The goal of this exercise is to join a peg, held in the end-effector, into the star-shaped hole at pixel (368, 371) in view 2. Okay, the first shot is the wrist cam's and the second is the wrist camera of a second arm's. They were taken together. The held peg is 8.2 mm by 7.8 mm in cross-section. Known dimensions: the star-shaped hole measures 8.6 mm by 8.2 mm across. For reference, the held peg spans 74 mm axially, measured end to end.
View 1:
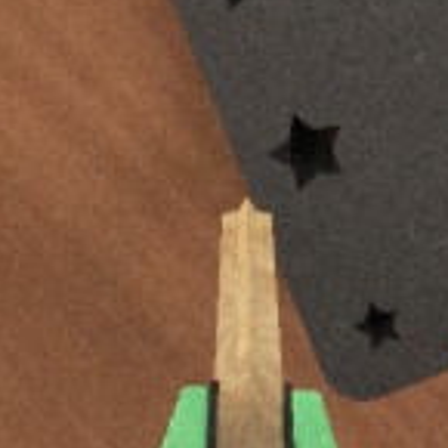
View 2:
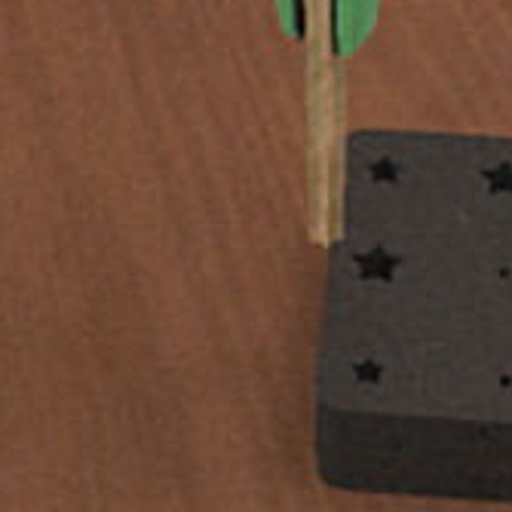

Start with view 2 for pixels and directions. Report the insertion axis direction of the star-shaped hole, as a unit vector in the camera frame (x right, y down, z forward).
[-0.01, 0.49, 0.87]
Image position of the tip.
(325,236)
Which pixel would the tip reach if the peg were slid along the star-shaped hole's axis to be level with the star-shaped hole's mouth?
(325,269)
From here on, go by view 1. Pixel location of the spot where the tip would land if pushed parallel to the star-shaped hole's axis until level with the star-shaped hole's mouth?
(247,194)
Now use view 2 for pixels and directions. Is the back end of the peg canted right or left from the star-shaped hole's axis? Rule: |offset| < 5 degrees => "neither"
neither
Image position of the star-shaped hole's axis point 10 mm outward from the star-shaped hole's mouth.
(369,346)
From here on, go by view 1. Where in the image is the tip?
(246,221)
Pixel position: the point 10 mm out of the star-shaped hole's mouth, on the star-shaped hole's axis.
(386,357)
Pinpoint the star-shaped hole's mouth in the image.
(379,326)
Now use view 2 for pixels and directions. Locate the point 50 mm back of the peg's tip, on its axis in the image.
(326,62)
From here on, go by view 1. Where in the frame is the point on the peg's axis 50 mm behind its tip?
(248,396)
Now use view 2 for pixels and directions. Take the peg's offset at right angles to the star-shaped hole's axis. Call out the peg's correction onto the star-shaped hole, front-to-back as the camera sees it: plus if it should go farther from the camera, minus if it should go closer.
-31.5 mm
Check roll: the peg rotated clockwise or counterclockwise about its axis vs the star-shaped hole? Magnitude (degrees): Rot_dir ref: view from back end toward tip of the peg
clockwise, 23 degrees
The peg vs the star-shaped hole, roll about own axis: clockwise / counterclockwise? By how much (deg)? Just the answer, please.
clockwise, 23 degrees
